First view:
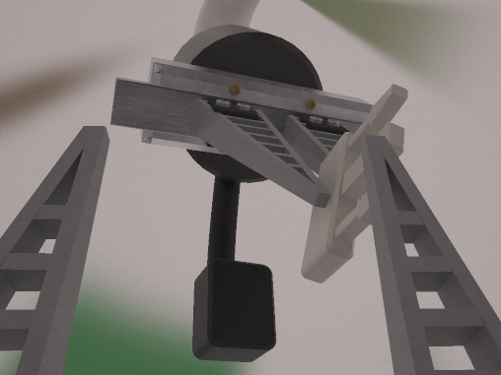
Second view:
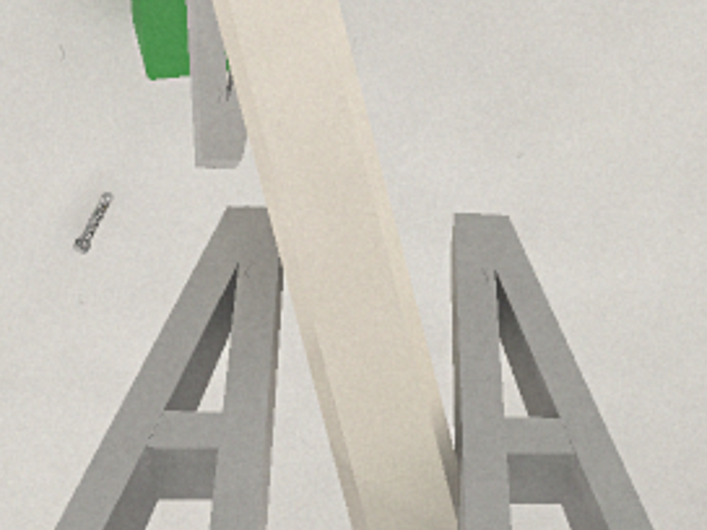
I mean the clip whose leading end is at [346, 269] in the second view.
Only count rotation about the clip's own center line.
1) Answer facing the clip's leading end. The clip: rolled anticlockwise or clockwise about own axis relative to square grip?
clockwise

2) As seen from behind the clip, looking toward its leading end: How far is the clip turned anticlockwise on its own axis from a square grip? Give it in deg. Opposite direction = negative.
16

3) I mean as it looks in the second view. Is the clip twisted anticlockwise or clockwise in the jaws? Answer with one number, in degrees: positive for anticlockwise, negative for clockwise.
16

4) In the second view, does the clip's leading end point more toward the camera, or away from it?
away

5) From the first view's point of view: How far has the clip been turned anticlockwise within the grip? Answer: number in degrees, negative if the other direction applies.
-16

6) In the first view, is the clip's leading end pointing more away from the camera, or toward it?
toward
